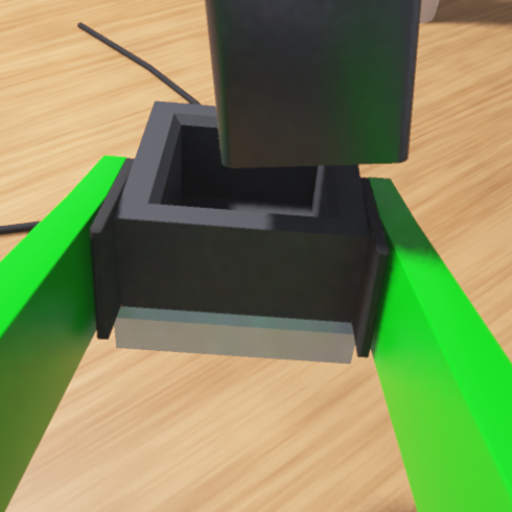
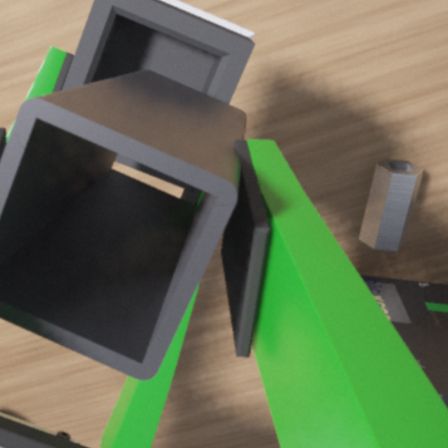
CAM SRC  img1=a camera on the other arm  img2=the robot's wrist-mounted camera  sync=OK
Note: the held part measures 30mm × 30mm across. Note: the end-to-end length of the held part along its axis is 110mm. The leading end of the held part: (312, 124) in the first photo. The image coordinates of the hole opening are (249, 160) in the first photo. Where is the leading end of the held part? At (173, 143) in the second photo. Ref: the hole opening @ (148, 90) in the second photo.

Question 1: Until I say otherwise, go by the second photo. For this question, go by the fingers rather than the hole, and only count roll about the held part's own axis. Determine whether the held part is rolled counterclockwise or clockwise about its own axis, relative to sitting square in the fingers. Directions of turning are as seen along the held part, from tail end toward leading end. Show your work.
Across its leading end, its midline runs from (121, 120) to (225, 166)
Square in the fingers, that would run from (117, 139) to (230, 147)
So it's rolled about 20° clockwise
=> clockwise

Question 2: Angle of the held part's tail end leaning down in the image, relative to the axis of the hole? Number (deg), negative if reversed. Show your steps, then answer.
Leading end at (173, 143)
50 mm back along its center line: (149, 173)
If it were straight, that would be at (173, 196)
The difference has a component of 21.8 px up in the image
At about 4.76 px/mm, that's 21.8 / 4.76 = 4.6 mm
Its tail end leans asin(4.6 / 50) = 5° that way, so its leading end points down in the image
=> -5

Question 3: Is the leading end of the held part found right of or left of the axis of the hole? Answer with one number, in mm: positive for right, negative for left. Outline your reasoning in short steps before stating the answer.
Leading end at (173, 143), hole at (148, 90)
Gap along the axis ≈ 13.6 mm
Pushed straight in, it lands at (173, 133)
Its miss has a component of 25.4 px right
Scale that way ≈ 3.62 px/mm
Offset = 25.4 / 3.62 = 7.0 mm
=> 7.0

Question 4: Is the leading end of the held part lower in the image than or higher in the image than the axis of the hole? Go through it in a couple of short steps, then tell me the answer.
Leading end at (173, 143), hole at (148, 90)
Gap along the axis ≈ 13.6 mm
Pushed straight in, it lands at (173, 133)
Its miss has a component of 42.8 px down in the image
Scale that way ≈ 3.63 px/mm
Offset = 42.8 / 3.63 = 11.8 mm
=> lower

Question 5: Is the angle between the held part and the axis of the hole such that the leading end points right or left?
right

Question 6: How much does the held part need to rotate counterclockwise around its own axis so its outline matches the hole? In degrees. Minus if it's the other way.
0
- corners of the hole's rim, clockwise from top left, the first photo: (180, 117), (323, 129), (329, 212), (159, 198)
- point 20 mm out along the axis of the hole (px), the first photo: (255, 64)
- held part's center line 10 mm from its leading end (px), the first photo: (312, 69)
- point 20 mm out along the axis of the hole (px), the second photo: (146, 102)
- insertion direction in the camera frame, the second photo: [0.04, -0.36, 0.93]
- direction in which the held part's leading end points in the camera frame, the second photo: [0.14, -0.27, 0.95]
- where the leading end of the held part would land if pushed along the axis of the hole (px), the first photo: (304, 188)
